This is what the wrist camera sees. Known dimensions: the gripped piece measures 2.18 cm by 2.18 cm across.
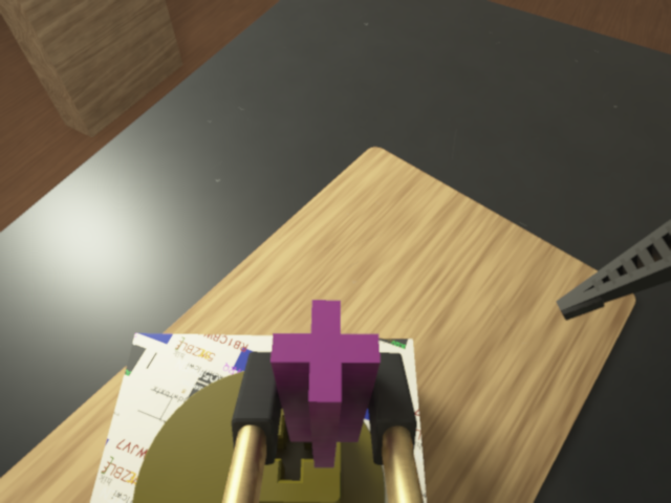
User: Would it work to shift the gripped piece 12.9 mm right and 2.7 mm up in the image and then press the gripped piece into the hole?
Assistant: No. That move goes the wrong way. Move the gripped piece 12.9 mm left and 2.7 mm up in the image. Then push it straight in.
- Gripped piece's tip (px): (324, 432)
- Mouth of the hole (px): (292, 447)
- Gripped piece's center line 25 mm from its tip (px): (324, 410)
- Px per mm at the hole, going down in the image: 2.7
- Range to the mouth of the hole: 20.2 cm
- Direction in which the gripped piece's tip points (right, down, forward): [-0.03, 0.55, 0.83]
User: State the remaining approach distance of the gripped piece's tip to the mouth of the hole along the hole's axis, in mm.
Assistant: Hard to tell when looking along the axis: roughly 34 to 55 mm. A side view would help.
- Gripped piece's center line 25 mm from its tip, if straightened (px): (324, 410)
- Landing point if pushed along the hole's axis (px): (324, 455)
